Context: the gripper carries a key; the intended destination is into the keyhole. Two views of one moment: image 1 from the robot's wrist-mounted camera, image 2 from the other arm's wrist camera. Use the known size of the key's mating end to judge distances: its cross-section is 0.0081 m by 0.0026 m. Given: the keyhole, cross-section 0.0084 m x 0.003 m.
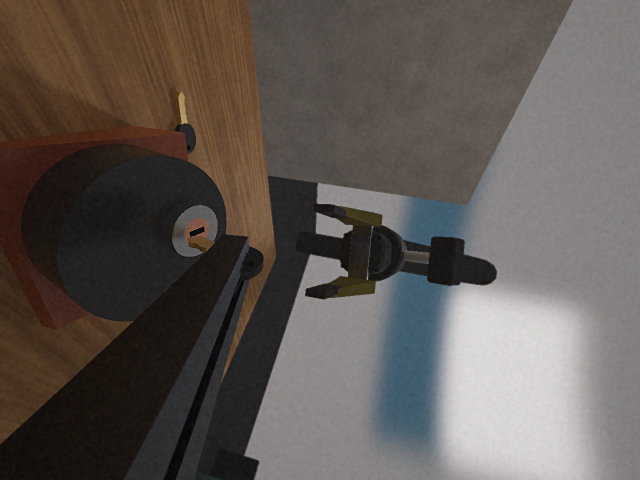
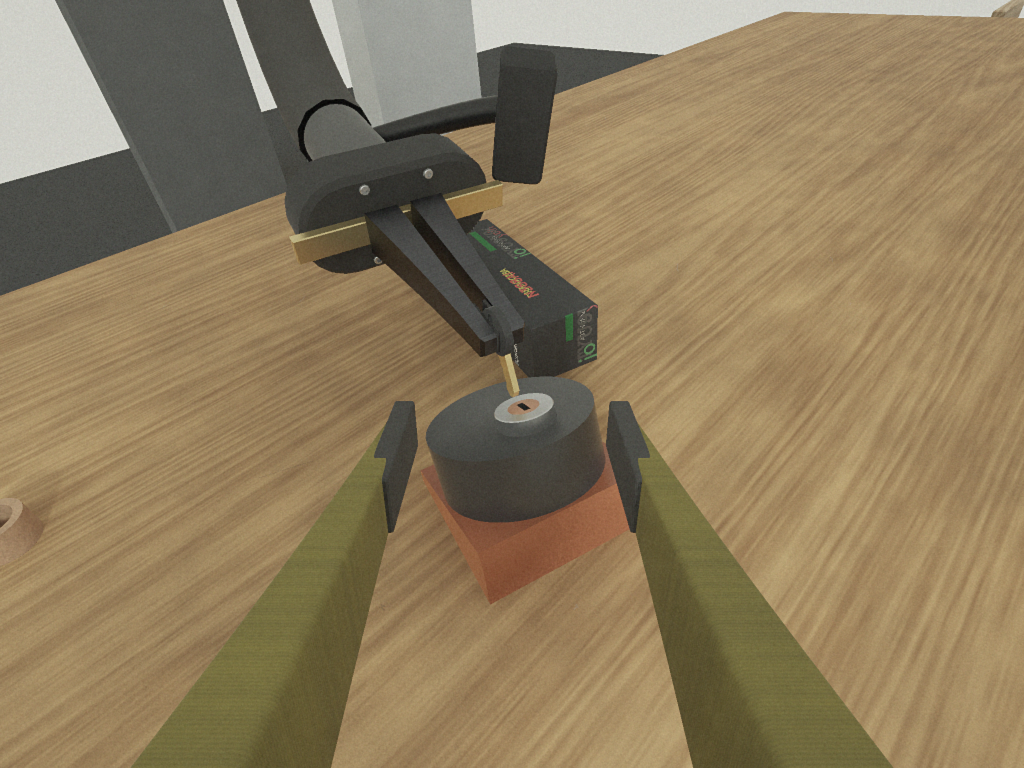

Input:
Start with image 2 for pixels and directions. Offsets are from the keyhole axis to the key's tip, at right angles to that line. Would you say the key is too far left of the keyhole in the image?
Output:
Yes
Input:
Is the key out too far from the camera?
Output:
Yes
